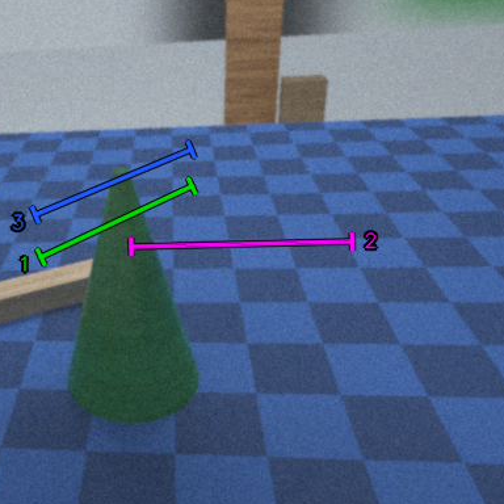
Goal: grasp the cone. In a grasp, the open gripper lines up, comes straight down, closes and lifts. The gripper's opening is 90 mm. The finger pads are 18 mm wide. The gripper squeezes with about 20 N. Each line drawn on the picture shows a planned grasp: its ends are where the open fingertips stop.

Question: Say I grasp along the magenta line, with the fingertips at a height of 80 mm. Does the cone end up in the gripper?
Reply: No.
